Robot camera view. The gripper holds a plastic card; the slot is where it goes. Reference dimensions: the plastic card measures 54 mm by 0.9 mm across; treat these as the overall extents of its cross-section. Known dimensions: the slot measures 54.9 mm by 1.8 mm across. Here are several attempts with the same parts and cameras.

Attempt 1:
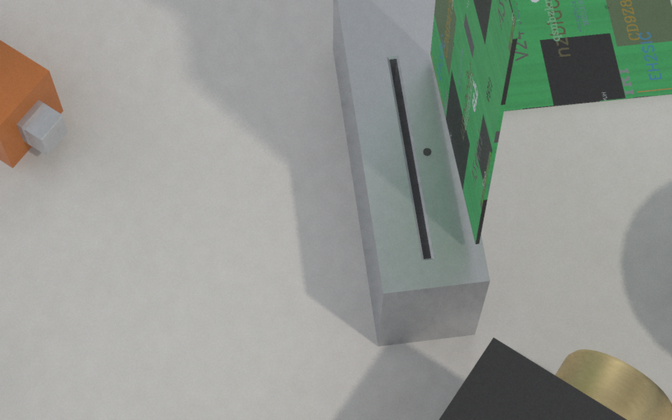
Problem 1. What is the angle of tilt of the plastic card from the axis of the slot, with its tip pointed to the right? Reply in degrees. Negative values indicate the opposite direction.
1
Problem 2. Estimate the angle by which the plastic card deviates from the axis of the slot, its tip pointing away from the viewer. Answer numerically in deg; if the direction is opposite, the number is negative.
-3

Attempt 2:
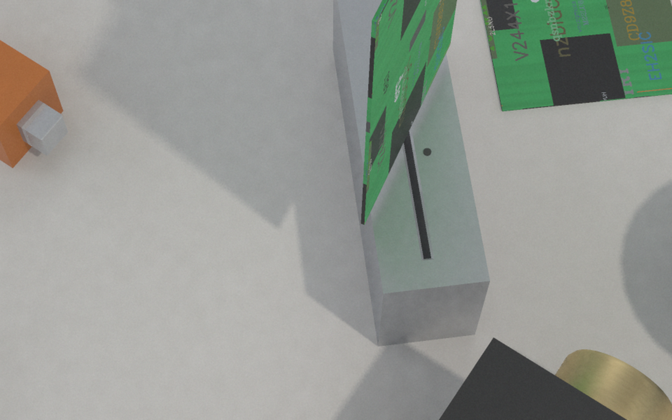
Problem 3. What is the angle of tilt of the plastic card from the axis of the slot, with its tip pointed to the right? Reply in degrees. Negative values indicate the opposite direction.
0
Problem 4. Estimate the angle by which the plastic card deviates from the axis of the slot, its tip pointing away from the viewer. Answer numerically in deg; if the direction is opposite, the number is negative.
0

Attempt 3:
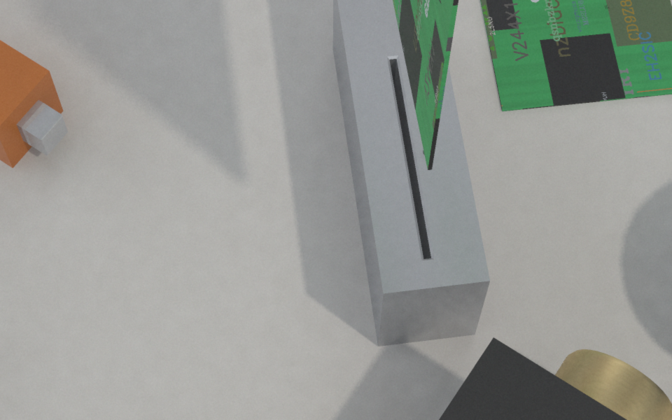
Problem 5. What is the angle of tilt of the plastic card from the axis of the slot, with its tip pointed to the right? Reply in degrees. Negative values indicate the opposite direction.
0
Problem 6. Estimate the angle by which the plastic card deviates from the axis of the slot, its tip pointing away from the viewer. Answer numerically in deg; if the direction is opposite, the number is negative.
-1

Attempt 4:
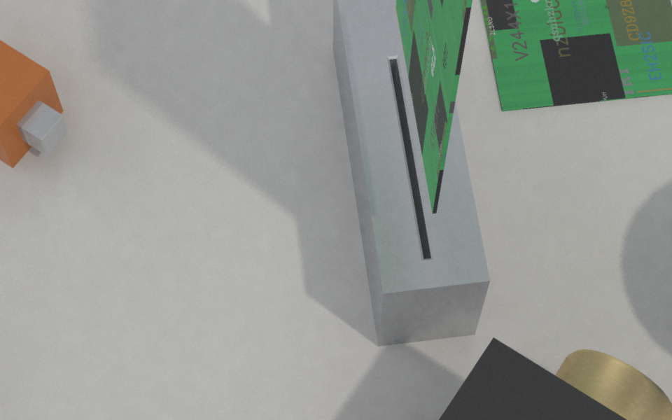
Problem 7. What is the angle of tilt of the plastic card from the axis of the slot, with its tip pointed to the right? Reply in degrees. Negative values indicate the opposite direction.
0
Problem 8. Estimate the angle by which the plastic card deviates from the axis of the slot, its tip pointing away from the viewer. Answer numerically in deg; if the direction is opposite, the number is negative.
0

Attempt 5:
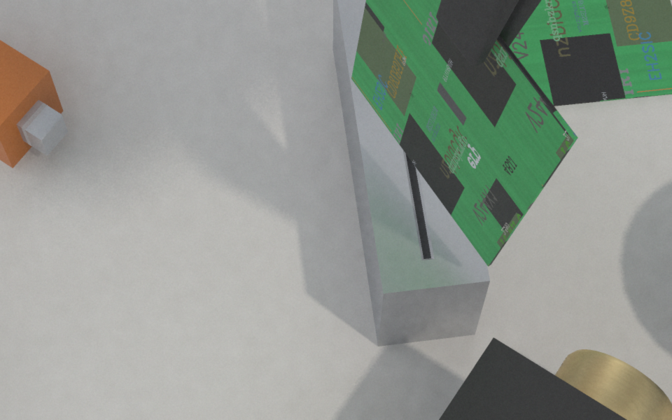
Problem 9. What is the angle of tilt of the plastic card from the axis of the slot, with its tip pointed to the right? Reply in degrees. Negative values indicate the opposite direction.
-4
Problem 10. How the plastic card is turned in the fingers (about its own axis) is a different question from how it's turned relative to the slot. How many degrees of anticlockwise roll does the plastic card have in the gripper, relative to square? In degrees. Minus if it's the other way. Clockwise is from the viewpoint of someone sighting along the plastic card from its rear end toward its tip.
1
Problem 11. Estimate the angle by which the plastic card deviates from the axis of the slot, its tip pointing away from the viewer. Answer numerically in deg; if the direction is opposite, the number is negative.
8

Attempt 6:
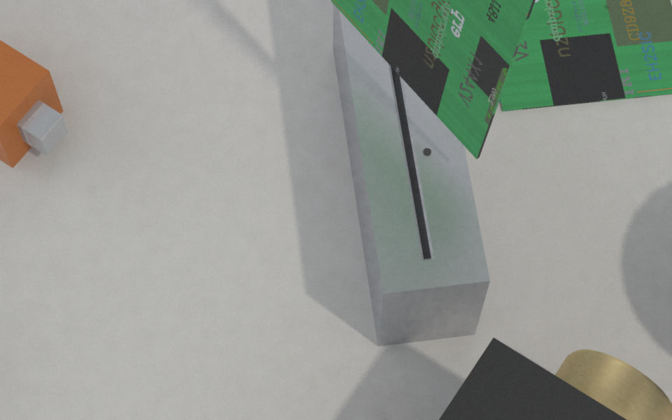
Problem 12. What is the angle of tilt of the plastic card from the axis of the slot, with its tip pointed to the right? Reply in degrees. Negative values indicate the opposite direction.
-4

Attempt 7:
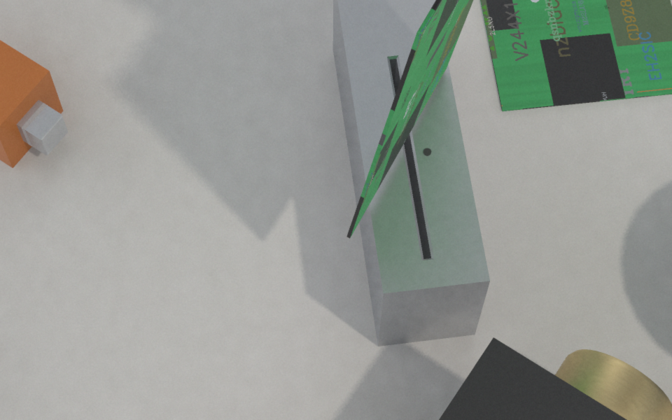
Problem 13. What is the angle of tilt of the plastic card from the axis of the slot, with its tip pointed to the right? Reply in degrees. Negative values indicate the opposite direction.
-7
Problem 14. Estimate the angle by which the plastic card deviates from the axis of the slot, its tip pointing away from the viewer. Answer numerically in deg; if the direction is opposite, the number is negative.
-2

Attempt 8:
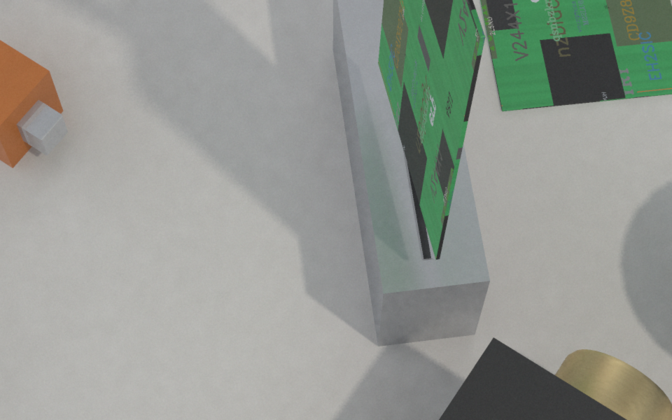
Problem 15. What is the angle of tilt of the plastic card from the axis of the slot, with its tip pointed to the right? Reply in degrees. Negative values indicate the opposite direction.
-1
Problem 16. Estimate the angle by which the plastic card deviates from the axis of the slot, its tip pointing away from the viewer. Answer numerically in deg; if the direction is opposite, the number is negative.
-3
